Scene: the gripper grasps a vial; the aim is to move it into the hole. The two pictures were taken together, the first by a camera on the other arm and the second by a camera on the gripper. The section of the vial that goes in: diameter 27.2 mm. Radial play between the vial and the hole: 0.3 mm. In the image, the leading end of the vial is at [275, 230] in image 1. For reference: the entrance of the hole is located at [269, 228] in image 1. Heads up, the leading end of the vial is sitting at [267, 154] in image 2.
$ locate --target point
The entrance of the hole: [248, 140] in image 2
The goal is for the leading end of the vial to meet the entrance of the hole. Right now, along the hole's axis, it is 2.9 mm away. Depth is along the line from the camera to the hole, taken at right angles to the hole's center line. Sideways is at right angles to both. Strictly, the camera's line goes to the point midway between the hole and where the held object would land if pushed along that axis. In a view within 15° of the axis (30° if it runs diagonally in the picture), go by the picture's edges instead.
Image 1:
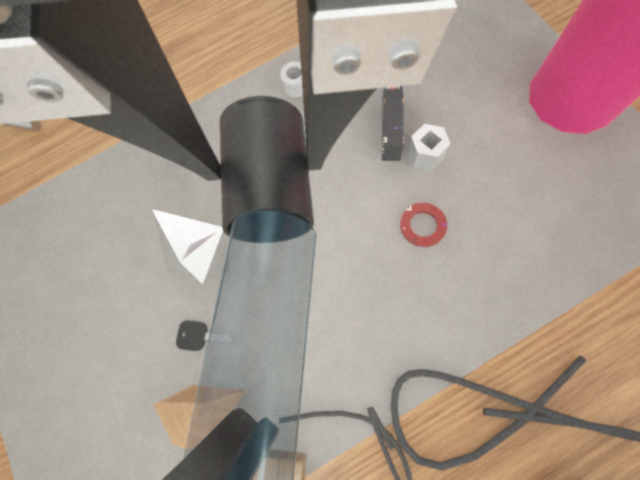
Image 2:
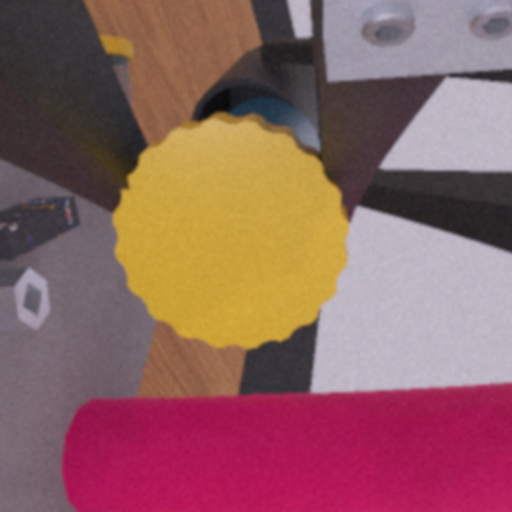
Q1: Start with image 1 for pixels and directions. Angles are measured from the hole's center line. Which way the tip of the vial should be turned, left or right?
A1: It should be turned to the left.
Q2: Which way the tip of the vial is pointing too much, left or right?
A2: It points too much to the right.
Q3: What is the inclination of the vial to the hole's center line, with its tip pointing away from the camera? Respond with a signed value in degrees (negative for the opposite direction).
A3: +7
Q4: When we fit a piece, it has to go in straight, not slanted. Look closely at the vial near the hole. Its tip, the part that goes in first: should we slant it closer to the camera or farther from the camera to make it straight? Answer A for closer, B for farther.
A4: A
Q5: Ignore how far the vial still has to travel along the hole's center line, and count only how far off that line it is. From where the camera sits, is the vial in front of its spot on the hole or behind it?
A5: in front
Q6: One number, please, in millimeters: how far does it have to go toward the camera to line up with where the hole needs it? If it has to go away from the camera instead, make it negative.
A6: -5.4 mm
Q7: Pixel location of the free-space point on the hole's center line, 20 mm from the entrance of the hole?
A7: [272, 286]
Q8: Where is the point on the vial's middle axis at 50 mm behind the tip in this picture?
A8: [250, 395]
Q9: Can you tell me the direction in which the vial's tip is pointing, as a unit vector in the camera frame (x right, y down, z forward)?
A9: [0.08, -0.89, 0.45]
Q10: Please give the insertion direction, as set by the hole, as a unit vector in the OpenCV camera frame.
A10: [-0.11, -0.94, 0.33]
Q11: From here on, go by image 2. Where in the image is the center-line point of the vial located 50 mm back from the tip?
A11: [252, 191]
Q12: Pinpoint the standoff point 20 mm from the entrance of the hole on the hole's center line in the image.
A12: [231, 167]
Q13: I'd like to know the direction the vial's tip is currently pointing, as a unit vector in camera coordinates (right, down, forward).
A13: [-0.07, -0.37, 0.93]
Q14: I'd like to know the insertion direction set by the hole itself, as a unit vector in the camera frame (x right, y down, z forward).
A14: [0.07, -0.54, 0.84]
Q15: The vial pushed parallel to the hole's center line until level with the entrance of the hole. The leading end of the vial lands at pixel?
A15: [269, 150]
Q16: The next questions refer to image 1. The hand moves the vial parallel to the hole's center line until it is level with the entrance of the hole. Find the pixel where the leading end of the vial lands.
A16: [274, 222]
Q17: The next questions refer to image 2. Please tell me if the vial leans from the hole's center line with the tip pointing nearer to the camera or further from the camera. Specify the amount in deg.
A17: Further, 13 degrees
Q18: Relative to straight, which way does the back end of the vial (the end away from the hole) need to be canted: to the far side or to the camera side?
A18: Far side
